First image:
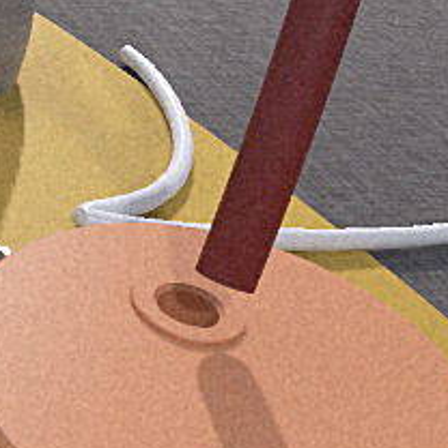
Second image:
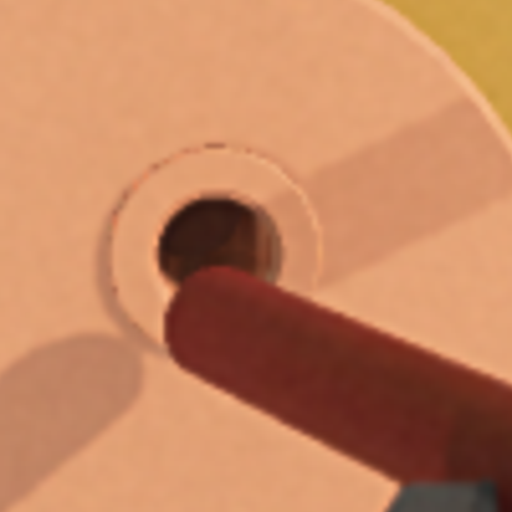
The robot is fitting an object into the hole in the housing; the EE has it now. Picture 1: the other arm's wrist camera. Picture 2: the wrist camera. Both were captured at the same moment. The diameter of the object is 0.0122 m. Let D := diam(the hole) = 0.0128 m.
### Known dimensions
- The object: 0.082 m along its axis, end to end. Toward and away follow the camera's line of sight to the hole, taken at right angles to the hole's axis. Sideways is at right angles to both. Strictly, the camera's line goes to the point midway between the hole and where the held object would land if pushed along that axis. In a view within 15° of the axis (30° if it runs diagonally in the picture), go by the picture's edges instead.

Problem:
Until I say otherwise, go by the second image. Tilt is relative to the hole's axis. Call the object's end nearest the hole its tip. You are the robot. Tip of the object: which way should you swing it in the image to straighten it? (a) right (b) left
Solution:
a
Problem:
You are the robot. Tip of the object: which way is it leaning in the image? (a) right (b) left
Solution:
b
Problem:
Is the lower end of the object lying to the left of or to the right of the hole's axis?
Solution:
left
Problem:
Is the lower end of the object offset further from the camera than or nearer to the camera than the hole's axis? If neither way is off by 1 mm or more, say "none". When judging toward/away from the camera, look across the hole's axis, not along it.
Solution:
further
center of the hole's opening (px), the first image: (189, 304)
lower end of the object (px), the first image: (224, 280)
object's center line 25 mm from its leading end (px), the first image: (272, 155)
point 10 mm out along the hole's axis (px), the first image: (204, 261)
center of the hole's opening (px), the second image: (215, 255)
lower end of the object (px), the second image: (215, 322)
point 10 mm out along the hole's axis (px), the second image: (226, 277)
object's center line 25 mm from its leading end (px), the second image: (329, 376)
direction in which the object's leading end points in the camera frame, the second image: [-0.59, -0.12, 0.79]
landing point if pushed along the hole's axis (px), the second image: (206, 302)
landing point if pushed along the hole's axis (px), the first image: (211, 318)
